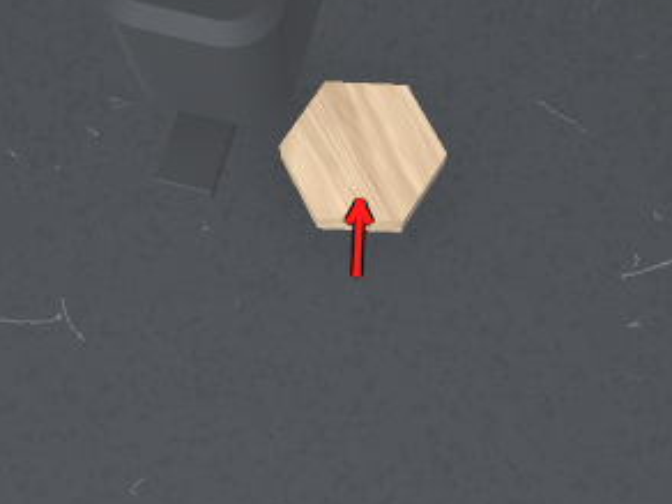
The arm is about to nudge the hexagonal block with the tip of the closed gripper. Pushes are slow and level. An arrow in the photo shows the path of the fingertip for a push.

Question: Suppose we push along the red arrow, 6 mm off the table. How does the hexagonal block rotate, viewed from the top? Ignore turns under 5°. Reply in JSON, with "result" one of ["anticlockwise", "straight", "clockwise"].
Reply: {"result": "straight"}
